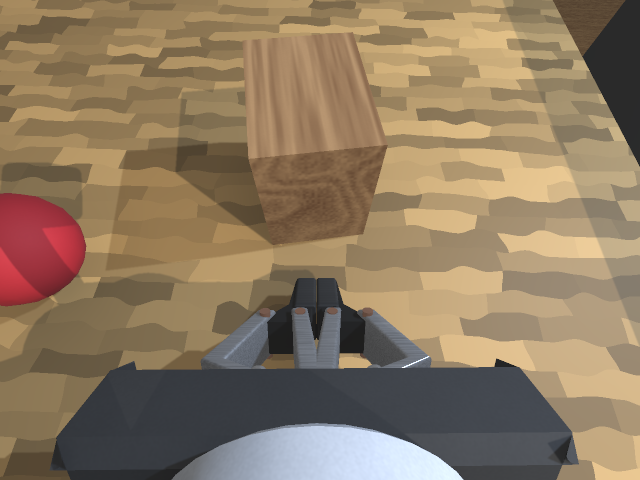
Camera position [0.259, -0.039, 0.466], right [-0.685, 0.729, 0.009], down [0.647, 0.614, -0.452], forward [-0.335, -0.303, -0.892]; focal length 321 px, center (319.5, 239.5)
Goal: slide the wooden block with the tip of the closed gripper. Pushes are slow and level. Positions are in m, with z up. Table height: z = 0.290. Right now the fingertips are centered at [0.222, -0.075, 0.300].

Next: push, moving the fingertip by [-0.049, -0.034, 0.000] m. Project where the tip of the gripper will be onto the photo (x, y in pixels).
[330, 201]

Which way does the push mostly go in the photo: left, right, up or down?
up

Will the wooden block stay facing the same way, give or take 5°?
No

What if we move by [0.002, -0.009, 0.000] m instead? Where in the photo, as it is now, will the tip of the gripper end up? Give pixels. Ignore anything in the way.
[302, 284]

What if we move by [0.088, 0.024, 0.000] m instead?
[215, 479]
